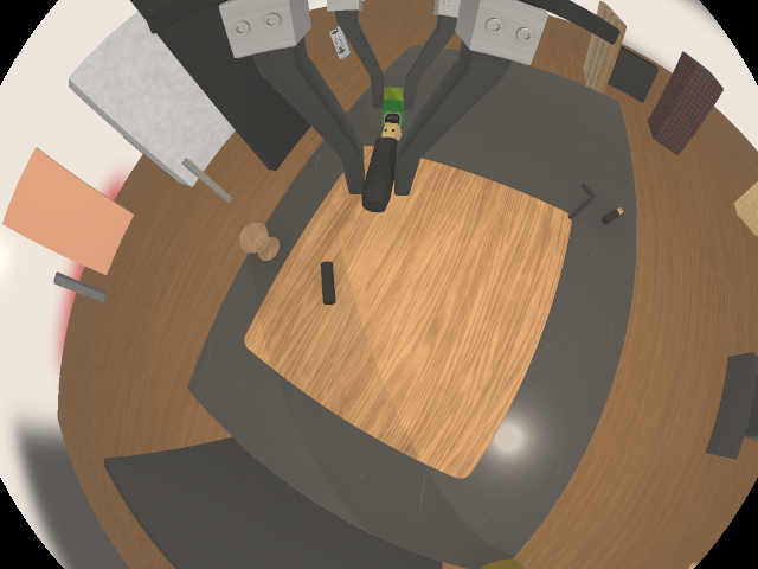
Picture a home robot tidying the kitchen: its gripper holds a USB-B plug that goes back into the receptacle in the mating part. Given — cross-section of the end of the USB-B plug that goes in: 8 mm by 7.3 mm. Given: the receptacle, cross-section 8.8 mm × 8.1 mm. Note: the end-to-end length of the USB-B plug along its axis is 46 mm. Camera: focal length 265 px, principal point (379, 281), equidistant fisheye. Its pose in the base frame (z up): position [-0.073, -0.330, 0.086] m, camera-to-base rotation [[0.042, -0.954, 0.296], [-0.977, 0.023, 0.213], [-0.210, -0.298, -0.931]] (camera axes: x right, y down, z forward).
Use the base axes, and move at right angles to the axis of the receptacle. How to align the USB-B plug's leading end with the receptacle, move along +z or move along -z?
-z
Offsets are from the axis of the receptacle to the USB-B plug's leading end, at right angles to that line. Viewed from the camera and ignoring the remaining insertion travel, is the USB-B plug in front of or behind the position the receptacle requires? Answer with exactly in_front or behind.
in_front
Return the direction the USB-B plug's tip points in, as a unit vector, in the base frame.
[0.99, -0.15, 0.02]
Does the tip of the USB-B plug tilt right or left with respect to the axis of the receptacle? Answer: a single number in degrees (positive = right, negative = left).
8
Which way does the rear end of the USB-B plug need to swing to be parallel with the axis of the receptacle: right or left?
Right
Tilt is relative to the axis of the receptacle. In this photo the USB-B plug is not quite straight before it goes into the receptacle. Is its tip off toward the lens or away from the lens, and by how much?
Toward the lens, 6°
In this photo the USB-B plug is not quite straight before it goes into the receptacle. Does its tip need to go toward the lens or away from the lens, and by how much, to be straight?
Away from the lens, 6°
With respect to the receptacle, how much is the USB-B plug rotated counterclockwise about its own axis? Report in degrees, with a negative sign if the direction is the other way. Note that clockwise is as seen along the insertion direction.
10
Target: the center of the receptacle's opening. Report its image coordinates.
(392, 118)
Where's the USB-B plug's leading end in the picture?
(392, 128)
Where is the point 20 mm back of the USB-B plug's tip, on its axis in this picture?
(385, 157)
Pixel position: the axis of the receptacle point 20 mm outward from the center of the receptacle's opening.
(391, 138)
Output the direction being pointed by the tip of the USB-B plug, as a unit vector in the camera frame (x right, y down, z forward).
[0.19, -0.95, 0.24]
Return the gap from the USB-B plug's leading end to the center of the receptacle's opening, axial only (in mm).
28.7
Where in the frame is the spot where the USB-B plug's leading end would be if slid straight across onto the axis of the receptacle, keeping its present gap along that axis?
(391, 149)
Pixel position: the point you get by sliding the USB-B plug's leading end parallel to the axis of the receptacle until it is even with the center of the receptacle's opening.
(393, 99)
